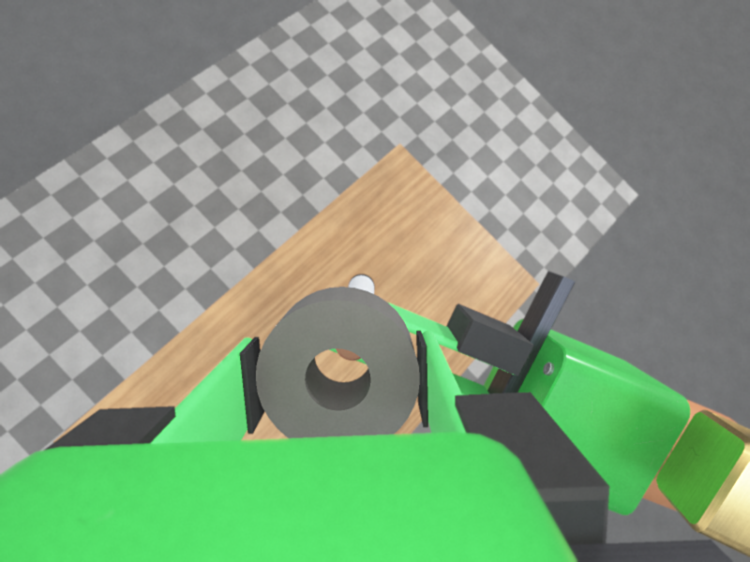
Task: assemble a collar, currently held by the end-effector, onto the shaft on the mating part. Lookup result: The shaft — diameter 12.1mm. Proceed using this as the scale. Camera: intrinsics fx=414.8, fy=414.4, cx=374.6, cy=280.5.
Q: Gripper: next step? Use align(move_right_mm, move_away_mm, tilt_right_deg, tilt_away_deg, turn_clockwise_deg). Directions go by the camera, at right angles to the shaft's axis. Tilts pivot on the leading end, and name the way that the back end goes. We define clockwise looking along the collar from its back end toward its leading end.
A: align(2.3, -1.3, 0, 0, 0)
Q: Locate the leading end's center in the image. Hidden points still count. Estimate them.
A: (343, 355)
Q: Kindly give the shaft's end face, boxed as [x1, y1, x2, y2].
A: [337, 331, 366, 359]
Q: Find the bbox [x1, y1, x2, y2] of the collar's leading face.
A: [273, 286, 413, 420]
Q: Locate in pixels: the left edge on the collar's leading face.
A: (273, 342)
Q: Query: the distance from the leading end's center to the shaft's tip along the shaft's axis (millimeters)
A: 7.7
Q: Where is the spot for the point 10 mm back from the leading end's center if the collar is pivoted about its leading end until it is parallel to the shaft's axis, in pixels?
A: (340, 367)
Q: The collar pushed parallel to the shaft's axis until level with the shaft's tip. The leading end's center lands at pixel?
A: (344, 347)
